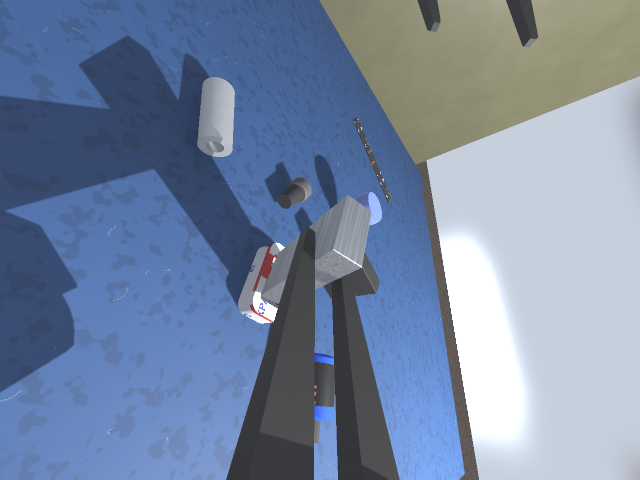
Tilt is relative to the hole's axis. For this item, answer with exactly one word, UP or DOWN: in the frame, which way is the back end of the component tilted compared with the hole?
UP
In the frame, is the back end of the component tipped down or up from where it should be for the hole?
up
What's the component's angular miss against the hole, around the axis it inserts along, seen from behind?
3 degrees clockwise
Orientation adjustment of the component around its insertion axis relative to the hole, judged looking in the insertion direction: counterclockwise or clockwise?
counterclockwise
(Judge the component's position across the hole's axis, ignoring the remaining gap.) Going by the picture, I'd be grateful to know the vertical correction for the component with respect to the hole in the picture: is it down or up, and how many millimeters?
Down, 1.1 mm
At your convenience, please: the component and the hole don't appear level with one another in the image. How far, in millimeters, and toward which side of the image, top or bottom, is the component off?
Toward the top, 1.1 mm
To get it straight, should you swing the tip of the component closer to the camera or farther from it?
closer
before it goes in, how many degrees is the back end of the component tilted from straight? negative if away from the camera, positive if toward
+17°
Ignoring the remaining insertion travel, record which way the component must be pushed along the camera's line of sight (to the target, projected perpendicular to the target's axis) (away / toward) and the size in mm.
Away, 2.2 mm
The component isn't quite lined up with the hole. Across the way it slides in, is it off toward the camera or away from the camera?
toward
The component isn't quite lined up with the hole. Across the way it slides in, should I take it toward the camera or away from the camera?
away
